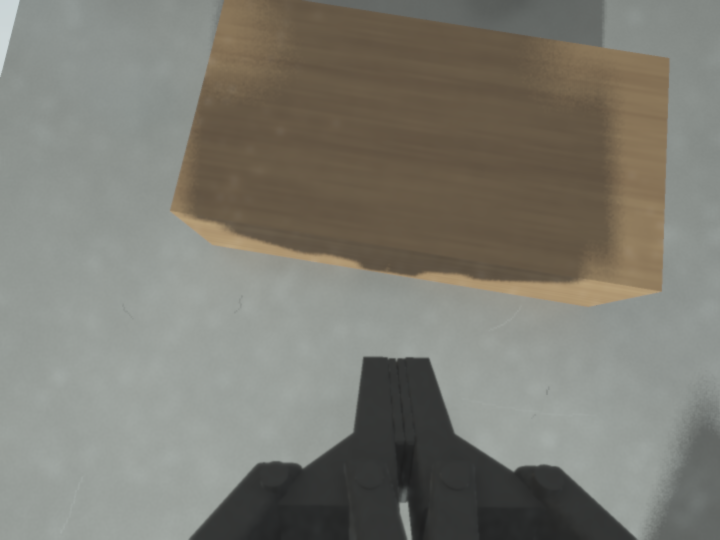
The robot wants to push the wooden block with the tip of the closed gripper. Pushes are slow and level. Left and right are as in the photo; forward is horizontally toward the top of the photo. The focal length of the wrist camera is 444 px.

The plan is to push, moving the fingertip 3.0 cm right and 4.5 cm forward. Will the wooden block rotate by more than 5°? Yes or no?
Yes

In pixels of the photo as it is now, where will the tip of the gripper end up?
(508, 203)

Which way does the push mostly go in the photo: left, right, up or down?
up

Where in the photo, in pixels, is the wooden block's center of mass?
(421, 159)
